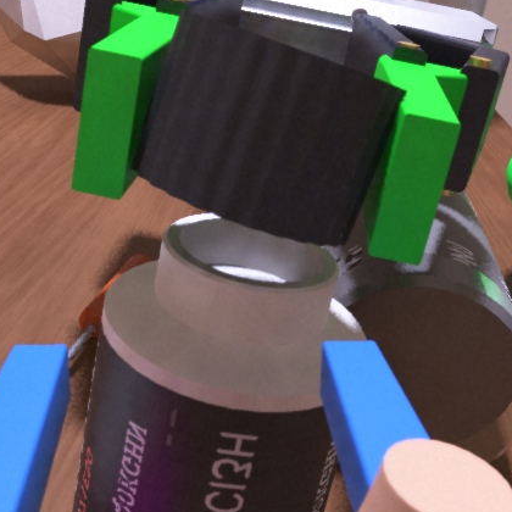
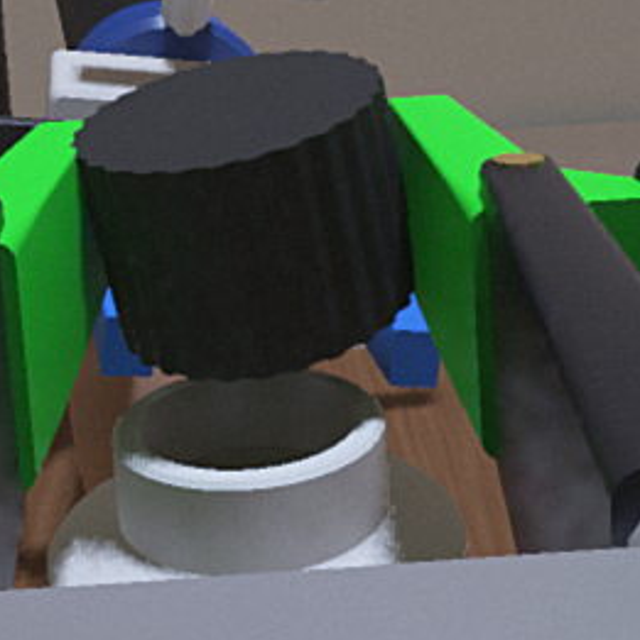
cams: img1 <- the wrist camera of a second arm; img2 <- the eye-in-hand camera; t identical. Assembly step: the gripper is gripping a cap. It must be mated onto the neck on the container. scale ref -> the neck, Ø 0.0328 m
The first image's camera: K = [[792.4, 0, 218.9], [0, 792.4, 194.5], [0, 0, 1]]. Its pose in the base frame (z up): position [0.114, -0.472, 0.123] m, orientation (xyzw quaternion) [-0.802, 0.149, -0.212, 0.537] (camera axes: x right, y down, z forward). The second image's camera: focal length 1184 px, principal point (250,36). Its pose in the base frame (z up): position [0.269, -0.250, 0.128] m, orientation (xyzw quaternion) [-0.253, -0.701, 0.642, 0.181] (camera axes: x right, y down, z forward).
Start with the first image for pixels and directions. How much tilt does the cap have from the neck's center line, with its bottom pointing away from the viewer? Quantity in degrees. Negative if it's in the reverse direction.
-9
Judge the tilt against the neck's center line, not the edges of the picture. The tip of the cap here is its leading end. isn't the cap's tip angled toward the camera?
yes
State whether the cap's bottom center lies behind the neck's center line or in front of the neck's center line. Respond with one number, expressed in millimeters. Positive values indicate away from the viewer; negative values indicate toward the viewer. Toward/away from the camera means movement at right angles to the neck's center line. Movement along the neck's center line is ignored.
-9.4
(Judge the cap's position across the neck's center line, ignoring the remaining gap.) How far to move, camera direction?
9.4 mm away from the camera.
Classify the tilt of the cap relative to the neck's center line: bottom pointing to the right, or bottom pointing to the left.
left
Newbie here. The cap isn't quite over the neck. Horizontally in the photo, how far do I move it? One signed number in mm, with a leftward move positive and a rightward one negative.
-3.9 mm
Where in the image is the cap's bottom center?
(239,199)
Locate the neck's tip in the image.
(251,247)
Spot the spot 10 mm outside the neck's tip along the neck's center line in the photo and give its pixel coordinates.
(262,197)
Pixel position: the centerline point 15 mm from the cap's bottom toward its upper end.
(270,115)
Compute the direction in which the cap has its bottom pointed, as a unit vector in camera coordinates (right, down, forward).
[-0.33, 0.93, 0.18]
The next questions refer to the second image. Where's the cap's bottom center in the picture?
(269,294)
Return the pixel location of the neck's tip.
(247,417)
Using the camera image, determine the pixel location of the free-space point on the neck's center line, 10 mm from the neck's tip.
(241,337)
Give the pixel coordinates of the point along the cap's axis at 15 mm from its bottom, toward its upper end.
(245,187)
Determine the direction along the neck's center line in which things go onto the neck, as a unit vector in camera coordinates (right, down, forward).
[0.07, 0.99, 0.11]
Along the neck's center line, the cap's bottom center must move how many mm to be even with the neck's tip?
11.9 mm
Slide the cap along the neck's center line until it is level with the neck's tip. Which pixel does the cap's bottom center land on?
(276,383)
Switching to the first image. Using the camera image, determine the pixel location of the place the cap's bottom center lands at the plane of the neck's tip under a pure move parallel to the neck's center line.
(226,263)
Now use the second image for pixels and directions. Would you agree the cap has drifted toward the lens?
No
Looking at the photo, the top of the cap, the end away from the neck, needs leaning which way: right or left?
right
